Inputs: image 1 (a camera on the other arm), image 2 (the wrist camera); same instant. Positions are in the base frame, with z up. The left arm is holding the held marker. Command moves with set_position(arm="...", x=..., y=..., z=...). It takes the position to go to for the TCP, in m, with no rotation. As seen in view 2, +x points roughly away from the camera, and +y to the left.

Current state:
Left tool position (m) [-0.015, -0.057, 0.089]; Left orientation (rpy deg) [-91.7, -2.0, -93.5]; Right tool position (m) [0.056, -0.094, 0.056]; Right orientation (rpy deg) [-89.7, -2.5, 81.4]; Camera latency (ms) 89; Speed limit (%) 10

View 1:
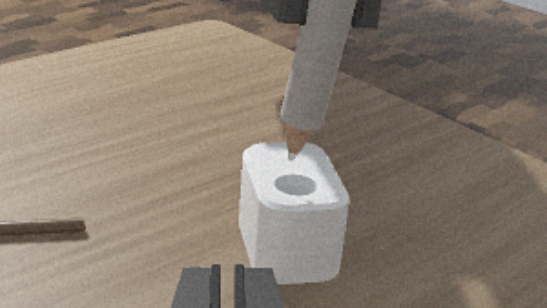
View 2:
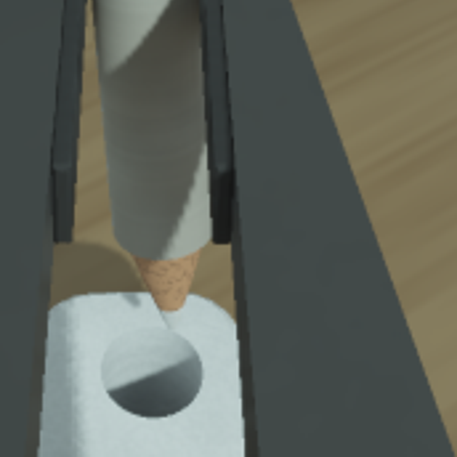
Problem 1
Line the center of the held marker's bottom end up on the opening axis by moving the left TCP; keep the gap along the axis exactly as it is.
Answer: set_position(arm="left", x=-0.015, y=-0.055, z=0.089)

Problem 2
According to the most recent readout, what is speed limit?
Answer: 10%
